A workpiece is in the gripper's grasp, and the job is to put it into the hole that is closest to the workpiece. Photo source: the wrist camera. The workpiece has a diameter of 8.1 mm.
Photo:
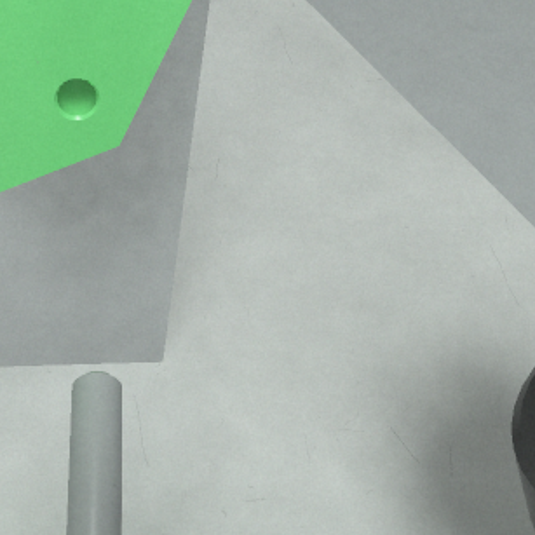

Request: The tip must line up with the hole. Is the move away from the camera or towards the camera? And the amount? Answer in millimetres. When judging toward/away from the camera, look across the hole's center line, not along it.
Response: 5.4 mm away
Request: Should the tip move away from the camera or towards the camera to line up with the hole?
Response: away
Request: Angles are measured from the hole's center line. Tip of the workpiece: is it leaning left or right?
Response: Right.
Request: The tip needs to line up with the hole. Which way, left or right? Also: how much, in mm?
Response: 2.0 mm left
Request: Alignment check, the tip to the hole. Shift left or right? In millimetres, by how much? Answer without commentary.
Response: 2.0 mm left
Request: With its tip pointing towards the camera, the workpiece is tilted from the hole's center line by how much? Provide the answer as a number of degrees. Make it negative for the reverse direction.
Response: 0
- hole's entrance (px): (77, 99)
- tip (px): (97, 380)
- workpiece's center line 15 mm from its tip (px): (95, 461)
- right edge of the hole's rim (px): (96, 99)
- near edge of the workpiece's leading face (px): (97, 370)
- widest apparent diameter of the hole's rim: 40 px
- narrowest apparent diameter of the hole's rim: 37 px
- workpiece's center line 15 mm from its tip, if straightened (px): (100, 461)
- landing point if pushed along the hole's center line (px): (85, 75)
